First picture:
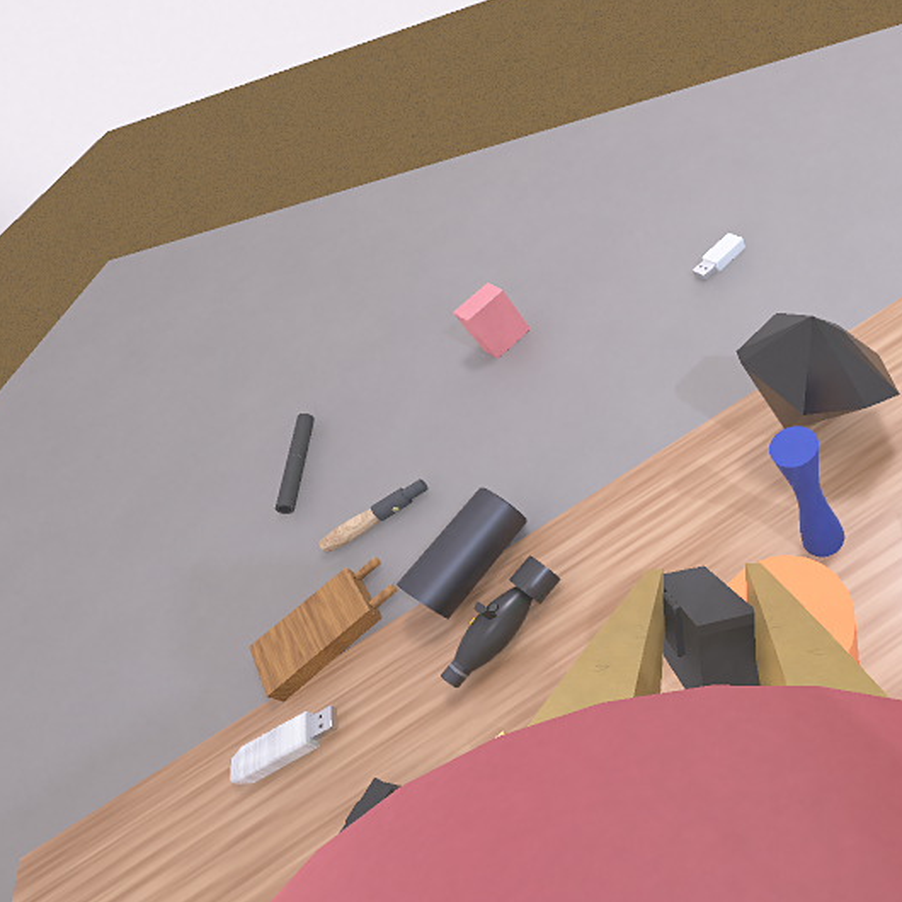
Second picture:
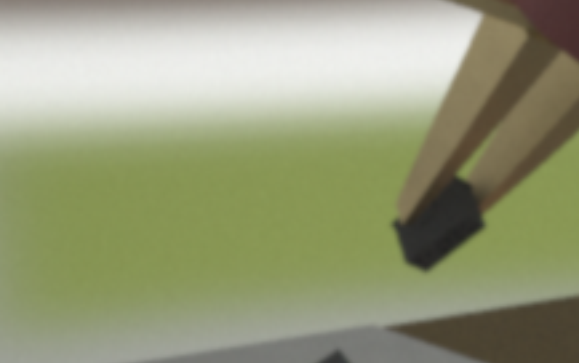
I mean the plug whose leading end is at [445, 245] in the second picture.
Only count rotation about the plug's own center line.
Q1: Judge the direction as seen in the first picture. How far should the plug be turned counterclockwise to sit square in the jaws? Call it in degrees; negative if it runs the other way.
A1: -18
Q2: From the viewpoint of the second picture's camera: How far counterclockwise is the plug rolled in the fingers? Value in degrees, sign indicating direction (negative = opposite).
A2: -18
